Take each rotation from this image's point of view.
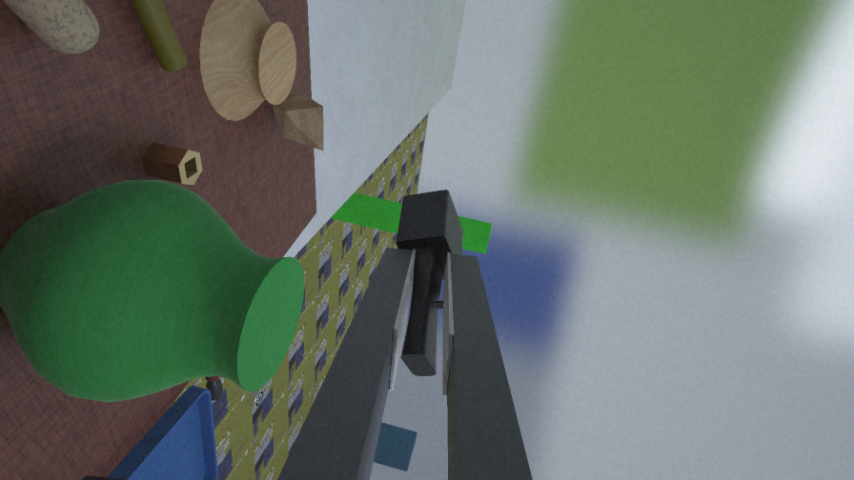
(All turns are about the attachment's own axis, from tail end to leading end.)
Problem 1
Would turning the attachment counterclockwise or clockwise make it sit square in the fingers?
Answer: clockwise
